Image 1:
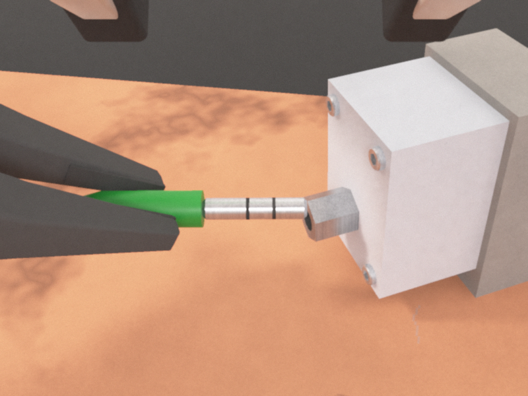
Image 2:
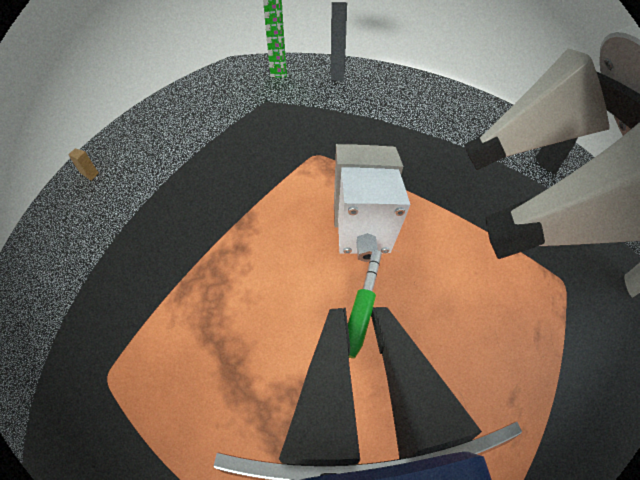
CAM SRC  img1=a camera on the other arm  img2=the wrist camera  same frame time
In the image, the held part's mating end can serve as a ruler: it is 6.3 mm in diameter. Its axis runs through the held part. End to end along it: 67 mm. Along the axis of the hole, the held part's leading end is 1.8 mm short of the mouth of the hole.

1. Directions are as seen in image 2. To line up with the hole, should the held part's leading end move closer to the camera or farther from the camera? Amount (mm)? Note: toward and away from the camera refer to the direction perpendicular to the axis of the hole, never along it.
Farther, 7.4 mm
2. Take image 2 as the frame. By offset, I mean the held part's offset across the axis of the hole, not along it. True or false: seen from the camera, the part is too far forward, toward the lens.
True
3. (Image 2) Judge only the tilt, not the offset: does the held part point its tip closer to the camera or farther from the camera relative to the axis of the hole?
Farther
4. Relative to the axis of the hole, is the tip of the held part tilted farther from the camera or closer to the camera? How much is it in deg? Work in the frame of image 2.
Farther, 8 deg
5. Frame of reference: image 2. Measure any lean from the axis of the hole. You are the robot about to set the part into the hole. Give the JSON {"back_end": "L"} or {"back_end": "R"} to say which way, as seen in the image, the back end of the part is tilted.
{"back_end": "L"}
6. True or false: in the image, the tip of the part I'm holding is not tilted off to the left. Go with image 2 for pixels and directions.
True
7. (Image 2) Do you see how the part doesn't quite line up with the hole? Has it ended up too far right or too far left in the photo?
It's ended up too far right.
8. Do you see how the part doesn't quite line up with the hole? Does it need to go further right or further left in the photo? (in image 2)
It needs to go further left.
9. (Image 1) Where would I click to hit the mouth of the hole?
(307, 219)
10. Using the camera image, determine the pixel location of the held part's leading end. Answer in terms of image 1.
(306, 208)
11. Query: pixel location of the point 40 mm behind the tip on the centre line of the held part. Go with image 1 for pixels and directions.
(168, 209)
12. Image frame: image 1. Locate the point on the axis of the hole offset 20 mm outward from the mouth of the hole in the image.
(244, 236)
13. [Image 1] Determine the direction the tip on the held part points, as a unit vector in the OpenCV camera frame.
[1.00, -0.01, -0.01]
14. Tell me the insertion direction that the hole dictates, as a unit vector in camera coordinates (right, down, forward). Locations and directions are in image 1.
[0.95, -0.25, 0.20]
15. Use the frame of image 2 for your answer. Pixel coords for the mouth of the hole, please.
(367, 256)
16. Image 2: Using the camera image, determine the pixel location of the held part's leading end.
(377, 252)
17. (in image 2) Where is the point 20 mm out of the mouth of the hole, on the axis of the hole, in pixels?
(370, 284)
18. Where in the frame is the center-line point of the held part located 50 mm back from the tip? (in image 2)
(357, 326)
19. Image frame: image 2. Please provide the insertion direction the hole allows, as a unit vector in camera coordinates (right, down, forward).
[0.00, -0.82, 0.58]
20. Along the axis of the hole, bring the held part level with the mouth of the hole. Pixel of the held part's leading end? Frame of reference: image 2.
(376, 249)
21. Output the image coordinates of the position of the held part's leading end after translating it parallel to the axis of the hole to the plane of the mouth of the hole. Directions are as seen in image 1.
(312, 206)
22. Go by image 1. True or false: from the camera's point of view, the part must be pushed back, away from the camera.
True
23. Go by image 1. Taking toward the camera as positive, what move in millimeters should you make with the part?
-9.2 mm
